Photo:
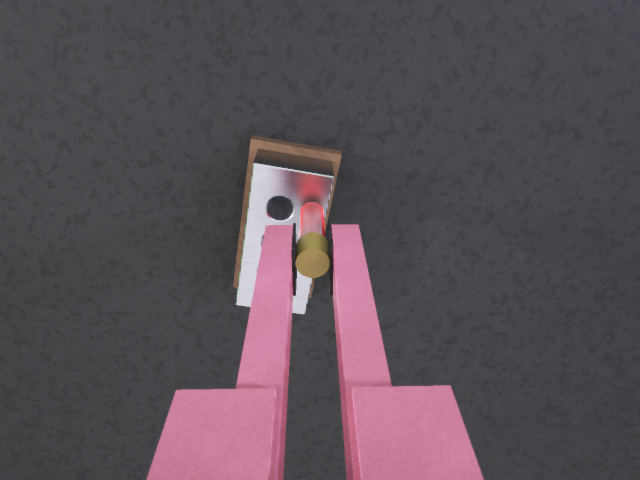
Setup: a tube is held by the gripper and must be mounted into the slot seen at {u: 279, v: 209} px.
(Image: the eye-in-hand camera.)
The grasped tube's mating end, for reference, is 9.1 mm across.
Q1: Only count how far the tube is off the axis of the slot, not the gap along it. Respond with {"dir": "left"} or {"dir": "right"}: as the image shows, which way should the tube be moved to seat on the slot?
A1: {"dir": "left"}
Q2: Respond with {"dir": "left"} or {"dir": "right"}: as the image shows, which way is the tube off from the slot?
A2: {"dir": "right"}
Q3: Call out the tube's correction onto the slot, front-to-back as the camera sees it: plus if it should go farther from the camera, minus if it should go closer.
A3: +1.4 mm
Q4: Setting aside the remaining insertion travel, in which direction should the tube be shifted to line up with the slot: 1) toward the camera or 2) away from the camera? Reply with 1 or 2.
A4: 2
